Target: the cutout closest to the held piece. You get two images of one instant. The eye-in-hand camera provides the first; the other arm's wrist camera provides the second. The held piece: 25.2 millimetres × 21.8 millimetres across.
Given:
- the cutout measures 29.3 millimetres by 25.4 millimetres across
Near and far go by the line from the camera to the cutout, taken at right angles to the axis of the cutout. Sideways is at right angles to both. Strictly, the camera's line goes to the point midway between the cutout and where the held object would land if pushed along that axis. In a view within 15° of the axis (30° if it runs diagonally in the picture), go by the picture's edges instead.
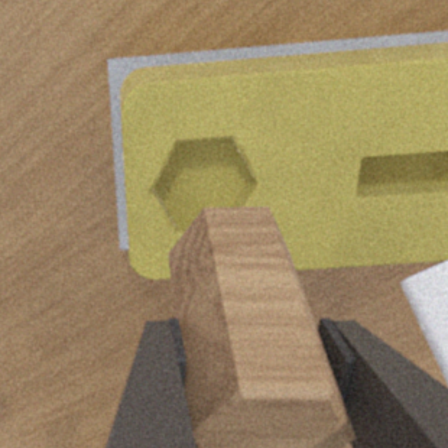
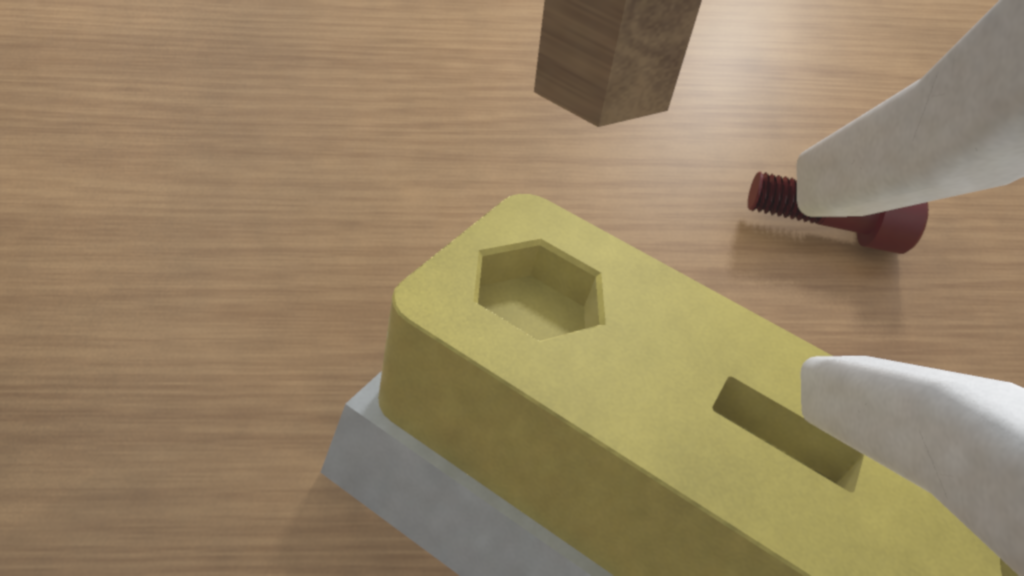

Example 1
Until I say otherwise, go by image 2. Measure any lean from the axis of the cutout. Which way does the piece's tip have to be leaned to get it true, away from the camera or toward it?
Toward

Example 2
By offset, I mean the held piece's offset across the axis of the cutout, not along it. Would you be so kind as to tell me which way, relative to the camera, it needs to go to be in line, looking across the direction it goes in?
Toward the camera

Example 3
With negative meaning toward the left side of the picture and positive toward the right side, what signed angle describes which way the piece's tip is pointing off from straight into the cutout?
+5°

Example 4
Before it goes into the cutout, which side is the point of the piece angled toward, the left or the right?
It's angled toward the right.

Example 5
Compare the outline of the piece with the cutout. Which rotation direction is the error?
Clockwise

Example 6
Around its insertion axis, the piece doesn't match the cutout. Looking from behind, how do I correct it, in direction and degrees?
Counter-clockwise by 4°

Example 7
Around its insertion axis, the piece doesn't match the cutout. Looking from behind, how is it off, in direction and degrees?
Clockwise by 4°

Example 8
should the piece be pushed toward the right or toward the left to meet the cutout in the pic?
toward the right
